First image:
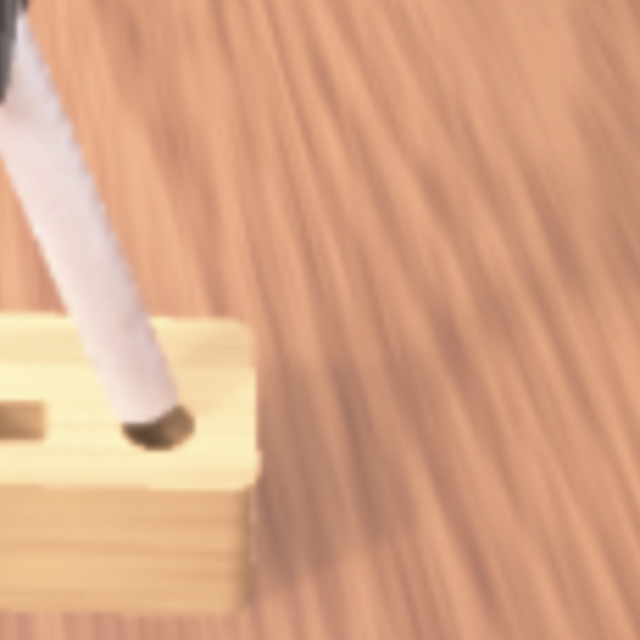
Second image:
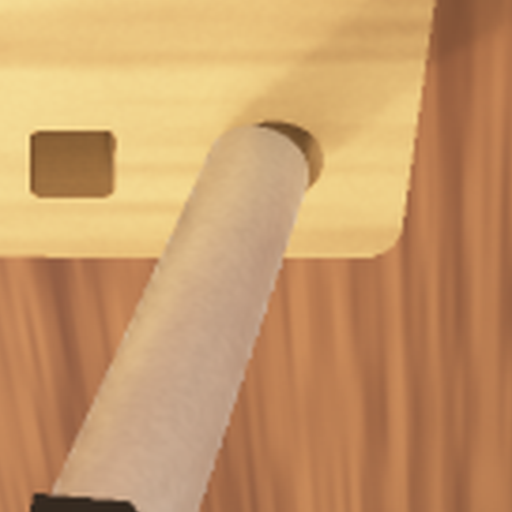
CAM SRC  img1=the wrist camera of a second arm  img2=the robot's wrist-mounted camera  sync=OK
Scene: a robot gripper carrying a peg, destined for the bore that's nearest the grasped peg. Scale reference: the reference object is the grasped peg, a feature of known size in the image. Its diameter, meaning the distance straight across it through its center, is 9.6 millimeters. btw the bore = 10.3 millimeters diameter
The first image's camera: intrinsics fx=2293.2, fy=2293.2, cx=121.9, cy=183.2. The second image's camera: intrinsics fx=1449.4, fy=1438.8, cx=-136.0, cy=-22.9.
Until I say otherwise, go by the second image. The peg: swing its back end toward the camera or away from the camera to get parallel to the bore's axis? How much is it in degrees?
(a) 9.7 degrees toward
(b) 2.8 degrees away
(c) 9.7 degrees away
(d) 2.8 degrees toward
c
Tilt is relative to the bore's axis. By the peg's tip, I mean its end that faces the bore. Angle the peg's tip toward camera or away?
toward
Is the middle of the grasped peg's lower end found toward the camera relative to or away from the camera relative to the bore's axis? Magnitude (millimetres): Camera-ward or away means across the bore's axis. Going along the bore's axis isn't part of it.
2.0 mm toward
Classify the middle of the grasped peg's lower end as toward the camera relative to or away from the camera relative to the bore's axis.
toward
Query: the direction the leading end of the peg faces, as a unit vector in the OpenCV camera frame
[0.42, -0.40, 0.81]
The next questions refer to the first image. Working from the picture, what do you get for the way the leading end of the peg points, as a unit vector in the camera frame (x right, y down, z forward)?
[0.32, 0.80, 0.51]
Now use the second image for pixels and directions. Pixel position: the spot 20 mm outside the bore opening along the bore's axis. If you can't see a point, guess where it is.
(305, 303)
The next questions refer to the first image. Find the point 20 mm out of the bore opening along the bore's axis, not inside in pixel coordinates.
(161, 313)
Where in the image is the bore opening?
(157, 424)
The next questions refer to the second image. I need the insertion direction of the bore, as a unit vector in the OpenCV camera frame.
[0.09, -0.49, 0.86]
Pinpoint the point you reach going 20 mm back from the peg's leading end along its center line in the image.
(210, 288)
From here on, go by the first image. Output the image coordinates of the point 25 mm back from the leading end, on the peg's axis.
(84, 256)
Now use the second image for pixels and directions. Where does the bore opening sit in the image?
(270, 164)
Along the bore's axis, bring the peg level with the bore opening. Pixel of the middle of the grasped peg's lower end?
(253, 150)
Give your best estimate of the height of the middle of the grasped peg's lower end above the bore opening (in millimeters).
3.0
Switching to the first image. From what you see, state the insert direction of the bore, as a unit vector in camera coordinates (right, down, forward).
[-0.01, 0.79, 0.61]
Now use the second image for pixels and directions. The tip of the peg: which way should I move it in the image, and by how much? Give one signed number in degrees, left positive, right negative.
17.8°
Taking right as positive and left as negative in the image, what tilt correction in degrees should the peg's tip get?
-17.8°
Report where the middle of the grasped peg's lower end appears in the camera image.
(257, 169)
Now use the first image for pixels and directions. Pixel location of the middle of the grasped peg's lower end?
(145, 400)
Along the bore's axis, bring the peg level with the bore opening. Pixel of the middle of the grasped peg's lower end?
(145, 416)
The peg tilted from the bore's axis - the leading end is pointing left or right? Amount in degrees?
19.7 degrees right
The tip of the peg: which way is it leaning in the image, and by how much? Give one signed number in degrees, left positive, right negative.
-19.7°
